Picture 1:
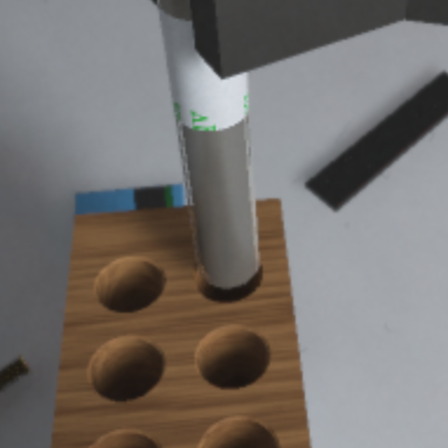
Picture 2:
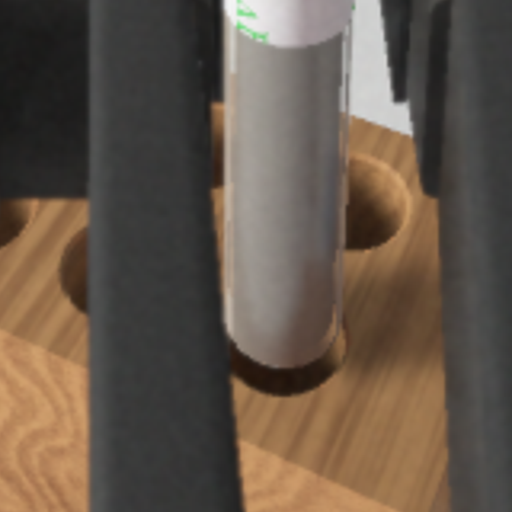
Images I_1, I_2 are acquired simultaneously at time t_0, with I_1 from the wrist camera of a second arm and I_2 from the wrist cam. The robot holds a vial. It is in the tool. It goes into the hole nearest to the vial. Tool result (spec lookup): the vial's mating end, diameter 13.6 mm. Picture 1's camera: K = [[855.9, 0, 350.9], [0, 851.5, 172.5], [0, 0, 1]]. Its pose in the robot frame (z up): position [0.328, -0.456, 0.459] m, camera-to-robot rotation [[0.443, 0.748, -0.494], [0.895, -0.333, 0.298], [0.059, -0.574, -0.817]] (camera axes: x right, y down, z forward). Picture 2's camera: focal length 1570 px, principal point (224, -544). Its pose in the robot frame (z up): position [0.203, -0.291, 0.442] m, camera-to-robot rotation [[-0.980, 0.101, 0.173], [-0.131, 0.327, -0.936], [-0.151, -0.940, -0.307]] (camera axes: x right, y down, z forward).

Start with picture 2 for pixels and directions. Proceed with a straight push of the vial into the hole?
Yes. It's lined up and straight, so push it straight in.
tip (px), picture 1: (228, 265)
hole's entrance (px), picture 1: (227, 274)
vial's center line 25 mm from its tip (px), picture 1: (220, 188)
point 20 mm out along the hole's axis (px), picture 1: (221, 215)
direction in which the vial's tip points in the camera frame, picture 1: [-0.03, 0.70, 0.71]
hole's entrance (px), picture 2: (282, 334)
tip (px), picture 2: (283, 320)
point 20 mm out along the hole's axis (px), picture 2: (285, 207)
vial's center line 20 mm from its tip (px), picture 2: (285, 191)
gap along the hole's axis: 3 mm
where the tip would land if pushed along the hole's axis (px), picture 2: (282, 338)
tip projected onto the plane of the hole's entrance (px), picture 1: (229, 273)
